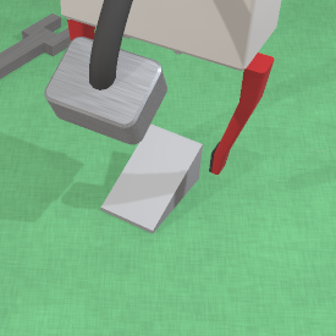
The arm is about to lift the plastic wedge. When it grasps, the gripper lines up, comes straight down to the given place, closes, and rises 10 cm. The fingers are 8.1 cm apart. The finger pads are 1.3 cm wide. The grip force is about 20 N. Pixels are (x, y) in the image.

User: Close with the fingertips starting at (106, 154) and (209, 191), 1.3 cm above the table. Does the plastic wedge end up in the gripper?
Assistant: Yes
